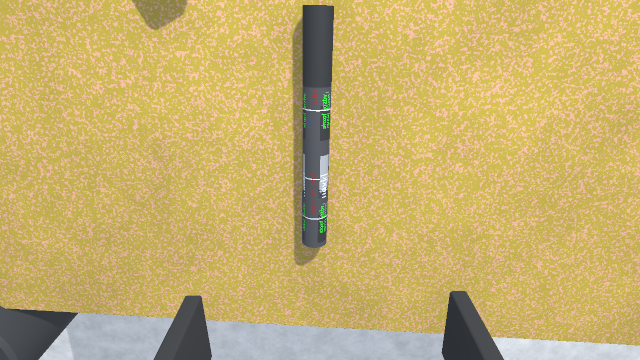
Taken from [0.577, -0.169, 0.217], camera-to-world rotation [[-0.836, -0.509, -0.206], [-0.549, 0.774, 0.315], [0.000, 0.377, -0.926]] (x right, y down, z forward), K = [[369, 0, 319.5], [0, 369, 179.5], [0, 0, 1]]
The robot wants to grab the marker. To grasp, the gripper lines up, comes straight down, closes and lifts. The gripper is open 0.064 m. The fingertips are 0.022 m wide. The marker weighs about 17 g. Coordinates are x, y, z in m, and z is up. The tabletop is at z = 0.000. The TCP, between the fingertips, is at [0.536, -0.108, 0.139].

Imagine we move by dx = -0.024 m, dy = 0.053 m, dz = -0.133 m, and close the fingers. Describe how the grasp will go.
It's held firmly, and lifts cleanly.

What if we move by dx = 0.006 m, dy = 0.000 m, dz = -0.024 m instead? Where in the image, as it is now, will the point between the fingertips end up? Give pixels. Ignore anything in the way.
[309, 261]

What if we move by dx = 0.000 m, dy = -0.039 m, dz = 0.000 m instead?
[416, 216]

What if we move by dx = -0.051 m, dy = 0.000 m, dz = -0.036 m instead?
[434, 312]

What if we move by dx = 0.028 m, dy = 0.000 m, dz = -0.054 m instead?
[265, 190]

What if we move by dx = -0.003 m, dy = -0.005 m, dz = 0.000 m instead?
[344, 316]

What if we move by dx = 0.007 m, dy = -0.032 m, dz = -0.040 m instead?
[357, 166]

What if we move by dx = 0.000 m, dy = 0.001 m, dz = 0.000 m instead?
[323, 325]
